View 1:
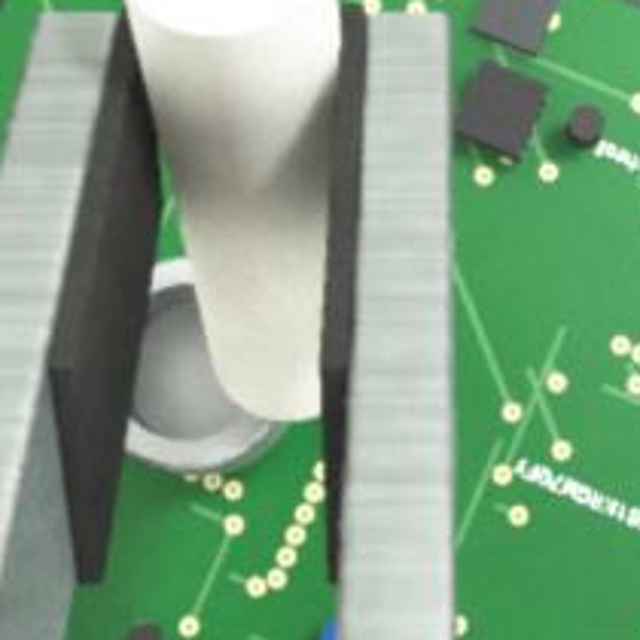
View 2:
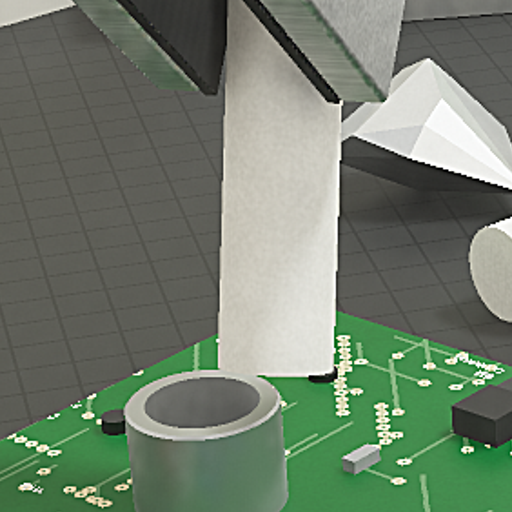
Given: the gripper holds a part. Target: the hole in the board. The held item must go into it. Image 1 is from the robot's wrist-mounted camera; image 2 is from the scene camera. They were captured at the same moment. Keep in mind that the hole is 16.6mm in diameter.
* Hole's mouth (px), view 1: (187, 361)
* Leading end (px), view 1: (290, 347)
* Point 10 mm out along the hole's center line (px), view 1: (176, 351)
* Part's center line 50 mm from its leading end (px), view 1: (248, 96)
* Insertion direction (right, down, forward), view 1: [0.01, 0.27, 0.96]
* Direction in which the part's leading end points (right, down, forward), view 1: [0.02, 0.57, 0.82]
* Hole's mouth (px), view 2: (202, 402)
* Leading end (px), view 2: (275, 368)
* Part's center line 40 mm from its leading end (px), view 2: (284, 80)
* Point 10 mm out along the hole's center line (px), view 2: (196, 338)
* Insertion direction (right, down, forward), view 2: [0.07, 0.90, 0.43]
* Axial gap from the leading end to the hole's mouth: 6 mm
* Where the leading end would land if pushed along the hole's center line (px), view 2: (278, 406)
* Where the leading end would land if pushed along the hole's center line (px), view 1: (294, 353)
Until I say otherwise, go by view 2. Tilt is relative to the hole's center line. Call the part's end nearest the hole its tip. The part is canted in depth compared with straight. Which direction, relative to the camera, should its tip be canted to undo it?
Away from the camera
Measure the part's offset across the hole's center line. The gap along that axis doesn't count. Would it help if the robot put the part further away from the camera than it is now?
Yes
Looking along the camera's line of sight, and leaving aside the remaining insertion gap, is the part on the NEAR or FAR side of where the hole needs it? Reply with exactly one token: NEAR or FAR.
NEAR
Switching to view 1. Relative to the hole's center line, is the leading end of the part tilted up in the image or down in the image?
Down
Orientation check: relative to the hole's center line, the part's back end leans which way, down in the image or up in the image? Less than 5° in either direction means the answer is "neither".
Up
